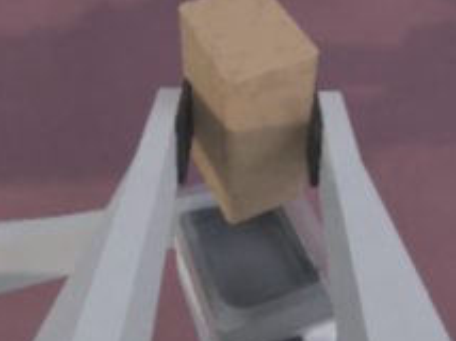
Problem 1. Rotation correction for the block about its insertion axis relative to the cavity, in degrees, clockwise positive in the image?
+5
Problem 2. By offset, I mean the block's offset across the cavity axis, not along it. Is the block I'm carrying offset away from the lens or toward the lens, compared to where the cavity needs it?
It's offset away from the lens.
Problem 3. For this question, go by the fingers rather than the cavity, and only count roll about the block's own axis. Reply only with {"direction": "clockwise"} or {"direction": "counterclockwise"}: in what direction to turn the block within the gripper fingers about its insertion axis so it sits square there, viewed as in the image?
{"direction": "clockwise"}
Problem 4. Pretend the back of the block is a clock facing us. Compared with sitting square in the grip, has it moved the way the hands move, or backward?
It has moved backward, 27°.
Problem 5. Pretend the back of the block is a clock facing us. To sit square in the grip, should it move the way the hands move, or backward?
It should move the way the hands move, 27°.
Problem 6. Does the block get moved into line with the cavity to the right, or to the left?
right
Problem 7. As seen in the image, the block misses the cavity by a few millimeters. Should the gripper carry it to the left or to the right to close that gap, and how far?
To the right, 2.9 mm
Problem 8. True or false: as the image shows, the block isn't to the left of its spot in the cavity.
False
